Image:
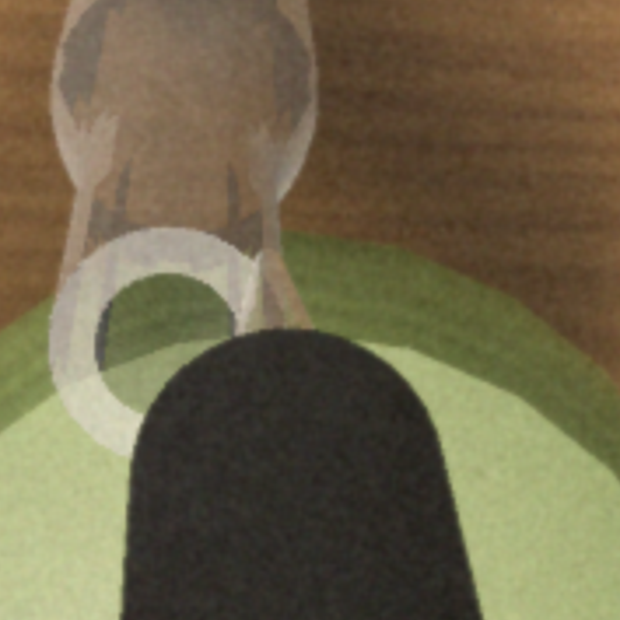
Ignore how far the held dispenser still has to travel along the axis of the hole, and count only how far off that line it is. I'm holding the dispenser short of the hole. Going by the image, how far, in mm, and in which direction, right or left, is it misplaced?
7.4 mm, right
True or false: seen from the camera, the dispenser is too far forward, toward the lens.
True
